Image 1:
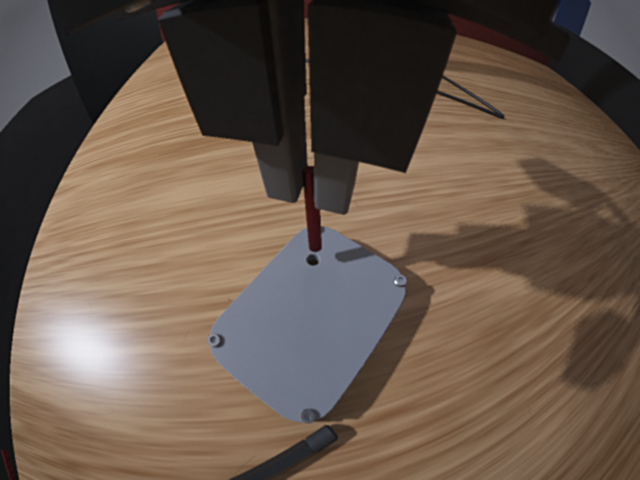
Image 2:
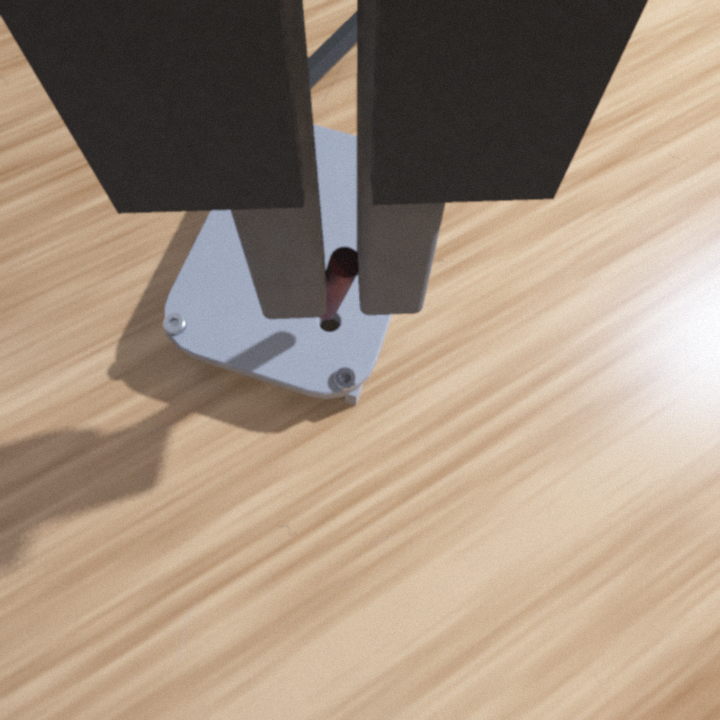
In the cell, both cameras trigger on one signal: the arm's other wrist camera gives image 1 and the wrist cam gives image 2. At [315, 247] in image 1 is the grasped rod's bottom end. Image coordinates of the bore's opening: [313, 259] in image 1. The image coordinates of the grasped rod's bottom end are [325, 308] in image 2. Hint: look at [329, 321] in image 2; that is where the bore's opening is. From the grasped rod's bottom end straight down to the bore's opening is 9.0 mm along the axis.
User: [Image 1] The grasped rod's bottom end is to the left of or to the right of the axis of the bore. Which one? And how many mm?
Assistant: Right, 1 mm
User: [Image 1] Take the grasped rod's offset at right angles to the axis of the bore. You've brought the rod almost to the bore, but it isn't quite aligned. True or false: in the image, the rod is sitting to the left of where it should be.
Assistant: False
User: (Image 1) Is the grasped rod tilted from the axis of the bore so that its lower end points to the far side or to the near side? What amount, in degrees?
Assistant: Near side, 14°
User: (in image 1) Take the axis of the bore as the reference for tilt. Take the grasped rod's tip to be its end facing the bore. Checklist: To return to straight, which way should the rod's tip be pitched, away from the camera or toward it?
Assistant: The tip should be pitched 14° away from the camera.
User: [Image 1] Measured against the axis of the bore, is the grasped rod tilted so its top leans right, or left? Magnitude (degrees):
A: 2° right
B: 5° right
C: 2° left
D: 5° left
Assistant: D
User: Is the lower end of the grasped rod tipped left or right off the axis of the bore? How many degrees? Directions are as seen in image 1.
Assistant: Right, 5°
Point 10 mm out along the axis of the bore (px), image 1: [313, 247]
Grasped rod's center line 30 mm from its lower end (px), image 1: [311, 181]
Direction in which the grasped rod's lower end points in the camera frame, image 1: [0.03, 0.75, 0.66]
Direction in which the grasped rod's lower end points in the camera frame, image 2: [-0.16, 0.12, 0.98]
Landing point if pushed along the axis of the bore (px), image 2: [327, 324]
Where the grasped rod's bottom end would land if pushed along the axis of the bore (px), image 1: [314, 258]
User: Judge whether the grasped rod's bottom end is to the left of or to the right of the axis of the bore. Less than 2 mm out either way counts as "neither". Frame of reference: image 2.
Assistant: neither
